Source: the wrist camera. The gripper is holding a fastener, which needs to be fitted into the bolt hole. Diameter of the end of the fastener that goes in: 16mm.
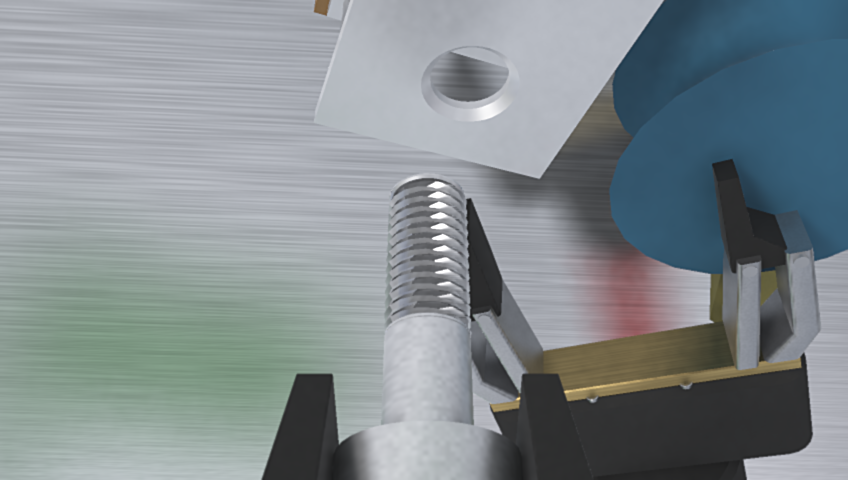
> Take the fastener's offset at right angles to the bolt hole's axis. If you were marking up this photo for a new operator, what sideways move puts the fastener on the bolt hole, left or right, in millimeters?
Right, 9.5 mm
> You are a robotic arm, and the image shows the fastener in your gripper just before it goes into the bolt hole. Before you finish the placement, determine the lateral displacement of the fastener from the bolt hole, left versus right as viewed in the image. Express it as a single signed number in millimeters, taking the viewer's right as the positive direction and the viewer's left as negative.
-9.5 mm
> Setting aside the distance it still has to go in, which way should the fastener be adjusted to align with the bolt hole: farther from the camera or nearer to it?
Nearer
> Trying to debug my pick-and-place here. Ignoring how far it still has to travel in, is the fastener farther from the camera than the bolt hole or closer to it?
Farther
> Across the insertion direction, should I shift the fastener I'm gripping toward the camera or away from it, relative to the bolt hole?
I should shift it toward the camera.
